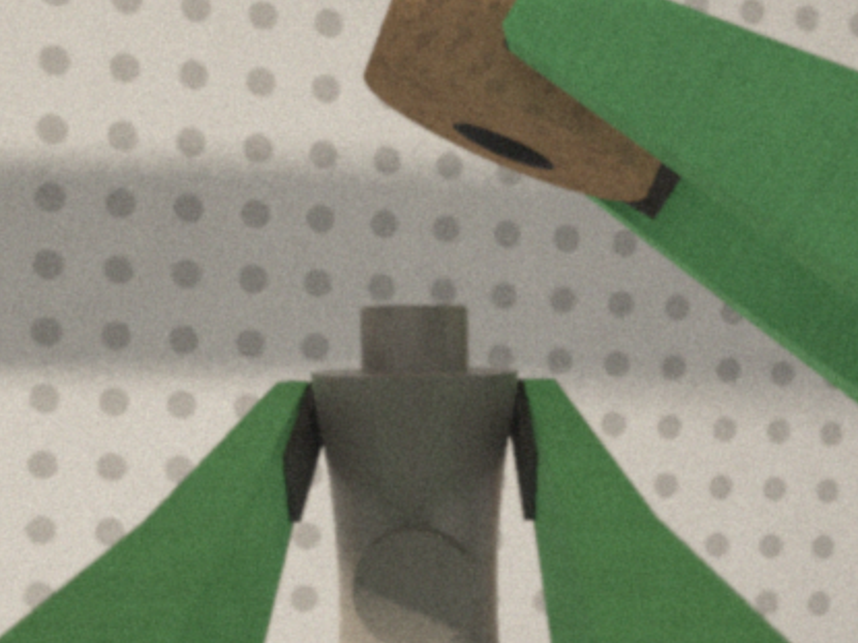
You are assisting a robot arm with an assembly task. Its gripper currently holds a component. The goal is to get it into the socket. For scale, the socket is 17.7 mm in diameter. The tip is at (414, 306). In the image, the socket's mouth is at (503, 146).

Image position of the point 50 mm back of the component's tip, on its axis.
(418, 629)
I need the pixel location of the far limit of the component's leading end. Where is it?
(415, 307)
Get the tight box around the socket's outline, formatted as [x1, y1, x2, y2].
[454, 123, 552, 169]
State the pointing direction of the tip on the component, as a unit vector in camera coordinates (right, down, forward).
[-0.01, -0.99, -0.12]
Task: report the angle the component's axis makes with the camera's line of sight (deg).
88.5°
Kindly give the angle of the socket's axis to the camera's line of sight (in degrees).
79.8°
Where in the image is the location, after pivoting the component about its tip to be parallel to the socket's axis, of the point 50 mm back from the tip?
(294, 602)
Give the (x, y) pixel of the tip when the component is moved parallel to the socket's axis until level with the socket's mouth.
(491, 114)
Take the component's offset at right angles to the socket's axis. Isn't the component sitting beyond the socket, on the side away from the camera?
No
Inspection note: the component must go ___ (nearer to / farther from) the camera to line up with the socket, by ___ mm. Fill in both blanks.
Farther from, 19 mm
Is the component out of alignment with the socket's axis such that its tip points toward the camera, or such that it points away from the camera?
away
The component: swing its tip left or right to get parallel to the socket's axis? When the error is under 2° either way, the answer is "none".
right
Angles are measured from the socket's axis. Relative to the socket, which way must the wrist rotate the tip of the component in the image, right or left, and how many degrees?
Right, 22.9 degrees
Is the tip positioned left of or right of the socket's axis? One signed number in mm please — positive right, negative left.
-4
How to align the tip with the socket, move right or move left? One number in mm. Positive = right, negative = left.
4
